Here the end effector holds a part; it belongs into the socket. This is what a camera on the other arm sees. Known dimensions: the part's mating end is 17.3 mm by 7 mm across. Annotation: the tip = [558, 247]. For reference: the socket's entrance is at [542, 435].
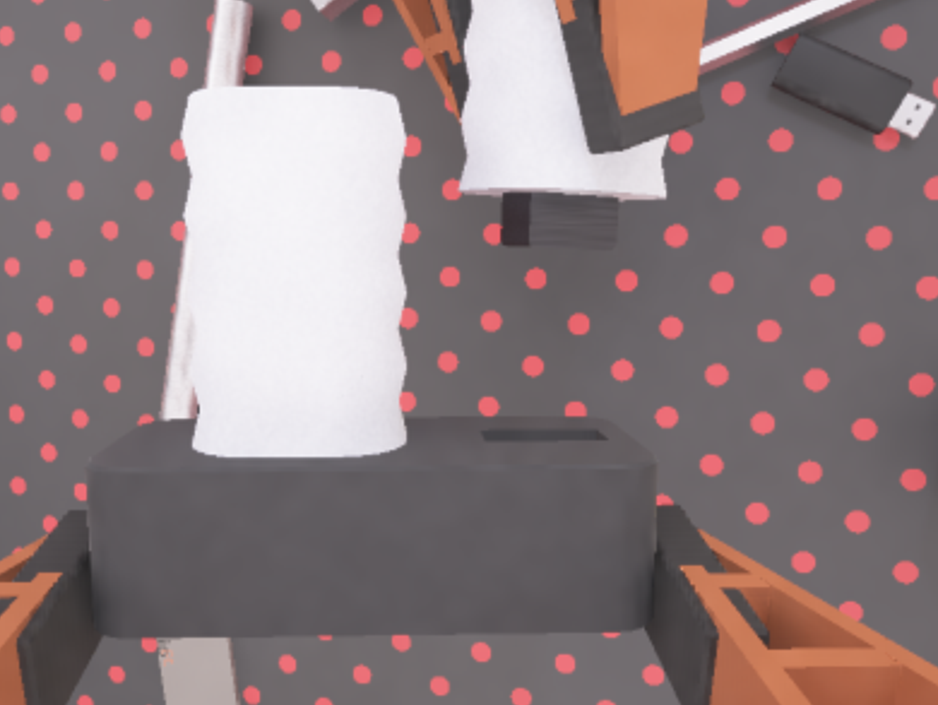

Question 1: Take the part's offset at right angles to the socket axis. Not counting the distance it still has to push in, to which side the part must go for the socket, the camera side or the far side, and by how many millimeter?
To the camera side, 8.8 mm.

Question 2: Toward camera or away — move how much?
8.8 mm toward the camera.

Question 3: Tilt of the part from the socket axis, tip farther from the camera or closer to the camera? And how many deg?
0 degrees

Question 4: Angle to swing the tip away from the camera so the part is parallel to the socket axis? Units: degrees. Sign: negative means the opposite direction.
0

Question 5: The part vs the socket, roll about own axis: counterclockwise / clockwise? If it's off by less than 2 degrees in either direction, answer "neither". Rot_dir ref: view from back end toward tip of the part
Counterclockwise
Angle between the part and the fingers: 20 degrees
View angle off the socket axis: 78 degrees
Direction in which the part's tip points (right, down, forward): [-0.03, 0.99, 0.14]
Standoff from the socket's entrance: 0.0277 m
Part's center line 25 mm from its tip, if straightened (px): [561, 80]
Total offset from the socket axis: 0.0090 m
